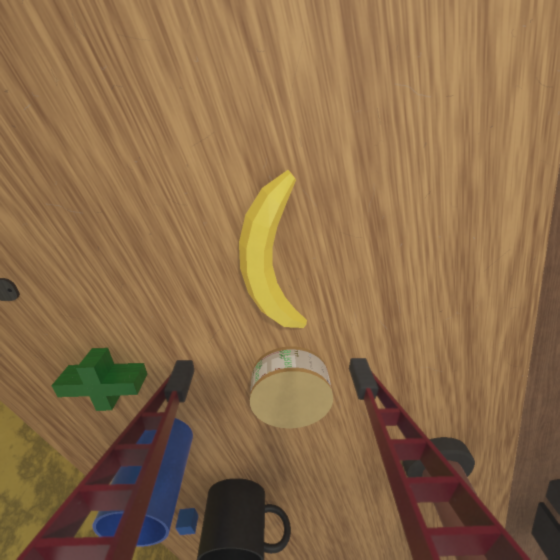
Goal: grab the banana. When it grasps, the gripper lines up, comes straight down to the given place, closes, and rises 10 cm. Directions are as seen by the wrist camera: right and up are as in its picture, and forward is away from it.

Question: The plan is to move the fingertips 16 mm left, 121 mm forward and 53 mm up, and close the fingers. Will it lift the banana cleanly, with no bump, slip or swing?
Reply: Yes.

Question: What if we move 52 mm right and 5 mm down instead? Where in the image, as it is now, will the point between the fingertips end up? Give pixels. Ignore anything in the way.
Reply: (387, 375)

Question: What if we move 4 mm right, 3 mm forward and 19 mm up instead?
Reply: (280, 320)
